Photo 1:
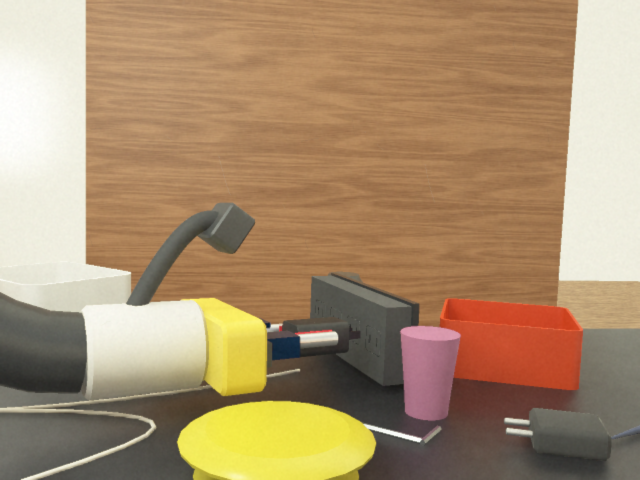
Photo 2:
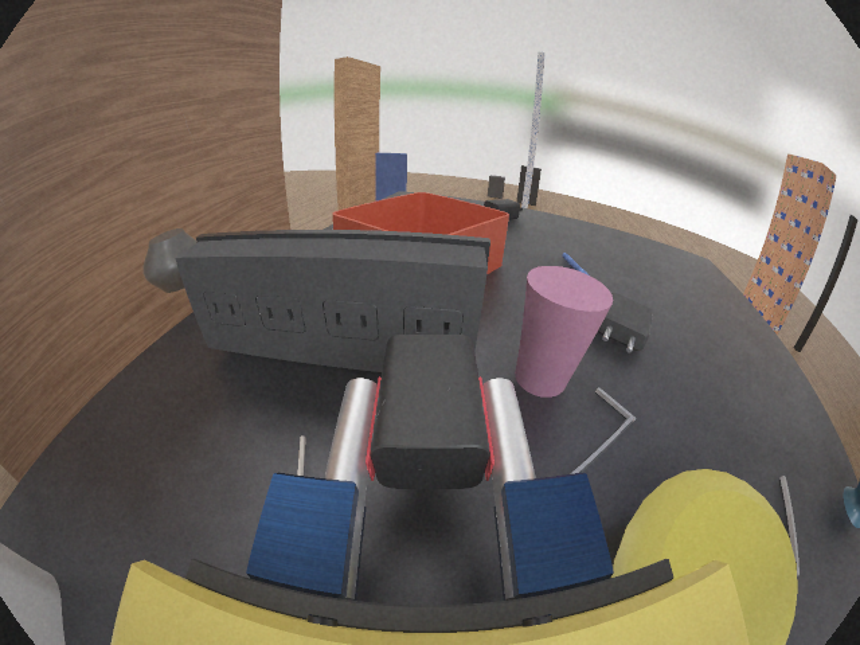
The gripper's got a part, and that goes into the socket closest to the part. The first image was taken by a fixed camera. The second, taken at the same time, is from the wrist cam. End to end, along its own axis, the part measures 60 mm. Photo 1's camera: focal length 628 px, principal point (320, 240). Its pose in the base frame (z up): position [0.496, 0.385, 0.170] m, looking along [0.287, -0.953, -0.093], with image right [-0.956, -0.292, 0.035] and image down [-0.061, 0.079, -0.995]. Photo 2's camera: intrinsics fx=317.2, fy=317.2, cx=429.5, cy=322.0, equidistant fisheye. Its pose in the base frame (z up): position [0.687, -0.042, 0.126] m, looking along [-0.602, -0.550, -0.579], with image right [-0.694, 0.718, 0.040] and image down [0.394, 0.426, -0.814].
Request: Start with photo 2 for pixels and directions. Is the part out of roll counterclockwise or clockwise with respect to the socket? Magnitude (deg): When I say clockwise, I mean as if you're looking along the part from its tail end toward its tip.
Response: counterclockwise, 2°

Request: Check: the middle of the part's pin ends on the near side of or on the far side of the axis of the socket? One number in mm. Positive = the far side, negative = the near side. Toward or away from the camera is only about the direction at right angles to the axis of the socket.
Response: -7.5

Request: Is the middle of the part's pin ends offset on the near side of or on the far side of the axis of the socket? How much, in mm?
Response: near side, 7.5 mm

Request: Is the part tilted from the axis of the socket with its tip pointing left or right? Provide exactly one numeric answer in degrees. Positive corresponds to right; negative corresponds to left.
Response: -5
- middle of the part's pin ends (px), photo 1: (356, 333)
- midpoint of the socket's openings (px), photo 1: (372, 340)
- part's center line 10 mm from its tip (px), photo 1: (345, 333)
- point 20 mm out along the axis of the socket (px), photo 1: (351, 342)
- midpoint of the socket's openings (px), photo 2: (432, 327)
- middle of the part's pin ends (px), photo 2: (429, 335)
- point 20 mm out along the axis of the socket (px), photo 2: (428, 356)
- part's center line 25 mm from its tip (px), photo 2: (429, 380)
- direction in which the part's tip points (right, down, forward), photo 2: [0.00, -0.58, 0.82]
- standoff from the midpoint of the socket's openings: 15.7 mm
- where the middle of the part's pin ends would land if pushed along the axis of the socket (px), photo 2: (433, 314)
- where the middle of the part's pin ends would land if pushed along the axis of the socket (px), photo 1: (373, 331)
